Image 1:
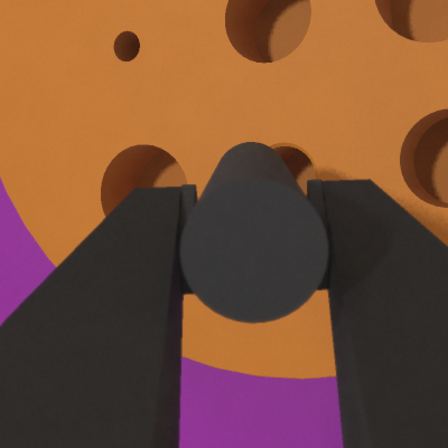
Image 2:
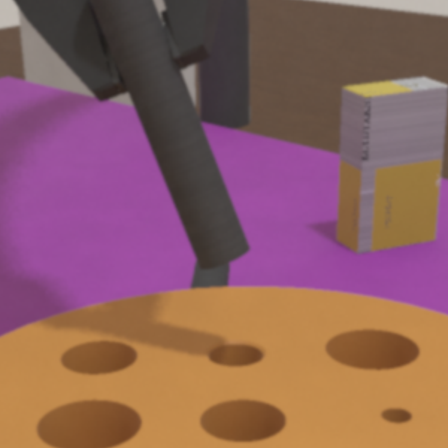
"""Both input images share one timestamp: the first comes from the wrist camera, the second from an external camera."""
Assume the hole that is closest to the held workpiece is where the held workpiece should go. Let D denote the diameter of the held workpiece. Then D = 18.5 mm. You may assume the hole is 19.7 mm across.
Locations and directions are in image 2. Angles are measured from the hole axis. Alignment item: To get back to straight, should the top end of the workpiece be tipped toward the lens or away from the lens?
The top end should be tipped 7° toward the lens.

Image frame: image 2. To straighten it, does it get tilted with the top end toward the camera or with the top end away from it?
Top toward

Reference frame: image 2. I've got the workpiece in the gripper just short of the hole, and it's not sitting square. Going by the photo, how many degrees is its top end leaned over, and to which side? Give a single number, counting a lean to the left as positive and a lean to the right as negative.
21°

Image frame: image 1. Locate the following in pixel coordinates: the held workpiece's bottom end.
(251, 178)

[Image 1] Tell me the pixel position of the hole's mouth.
(283, 178)

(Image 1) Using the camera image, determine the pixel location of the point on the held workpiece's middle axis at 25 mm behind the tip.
(251, 188)

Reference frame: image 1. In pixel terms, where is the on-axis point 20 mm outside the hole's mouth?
(260, 178)

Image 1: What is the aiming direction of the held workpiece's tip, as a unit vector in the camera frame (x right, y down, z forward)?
[0.03, -0.20, 0.98]

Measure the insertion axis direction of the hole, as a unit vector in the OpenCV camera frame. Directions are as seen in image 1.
[0.39, -0.10, 0.91]

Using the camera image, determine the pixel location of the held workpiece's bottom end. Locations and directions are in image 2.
(224, 257)

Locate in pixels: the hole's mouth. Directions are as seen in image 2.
(235, 353)

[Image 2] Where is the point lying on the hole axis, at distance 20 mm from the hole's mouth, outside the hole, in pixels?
(235, 301)

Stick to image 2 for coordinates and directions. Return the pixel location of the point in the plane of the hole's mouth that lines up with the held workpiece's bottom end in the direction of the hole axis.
(226, 353)

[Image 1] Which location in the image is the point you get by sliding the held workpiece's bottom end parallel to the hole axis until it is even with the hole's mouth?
(294, 177)
